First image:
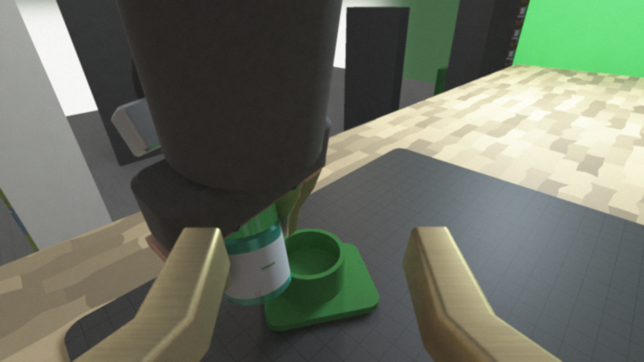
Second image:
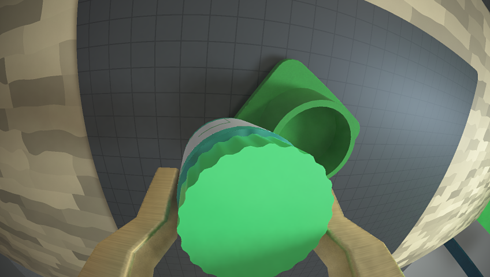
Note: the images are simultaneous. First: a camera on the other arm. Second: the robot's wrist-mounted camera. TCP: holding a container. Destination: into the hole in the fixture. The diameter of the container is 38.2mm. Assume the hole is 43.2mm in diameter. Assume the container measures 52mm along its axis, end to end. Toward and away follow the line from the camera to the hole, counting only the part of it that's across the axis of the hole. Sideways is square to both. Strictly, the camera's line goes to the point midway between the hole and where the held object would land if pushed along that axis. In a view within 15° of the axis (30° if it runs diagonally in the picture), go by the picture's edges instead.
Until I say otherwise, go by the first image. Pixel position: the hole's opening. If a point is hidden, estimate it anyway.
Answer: (309, 251)
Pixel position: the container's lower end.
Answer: (259, 286)
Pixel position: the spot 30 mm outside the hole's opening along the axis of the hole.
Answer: (307, 216)
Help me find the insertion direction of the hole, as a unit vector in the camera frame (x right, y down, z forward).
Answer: [0.02, 0.86, 0.50]
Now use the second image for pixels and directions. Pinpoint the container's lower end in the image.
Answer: (226, 160)
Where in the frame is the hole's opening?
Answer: (315, 147)
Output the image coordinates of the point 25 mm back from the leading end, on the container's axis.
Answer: (238, 181)
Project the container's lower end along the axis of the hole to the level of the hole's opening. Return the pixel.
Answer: (226, 154)
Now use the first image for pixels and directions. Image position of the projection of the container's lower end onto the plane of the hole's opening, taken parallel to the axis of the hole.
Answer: (260, 292)
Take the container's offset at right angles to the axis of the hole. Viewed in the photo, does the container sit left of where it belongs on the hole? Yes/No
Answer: Yes
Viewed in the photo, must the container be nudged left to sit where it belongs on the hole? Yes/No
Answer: No
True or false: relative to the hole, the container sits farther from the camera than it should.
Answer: False
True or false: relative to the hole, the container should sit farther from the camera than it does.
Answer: True
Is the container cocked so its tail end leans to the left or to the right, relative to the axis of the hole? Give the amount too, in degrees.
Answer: 5 degrees left
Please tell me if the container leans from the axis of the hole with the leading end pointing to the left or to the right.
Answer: right
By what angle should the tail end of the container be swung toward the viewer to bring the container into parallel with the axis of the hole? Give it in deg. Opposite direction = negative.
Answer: 16
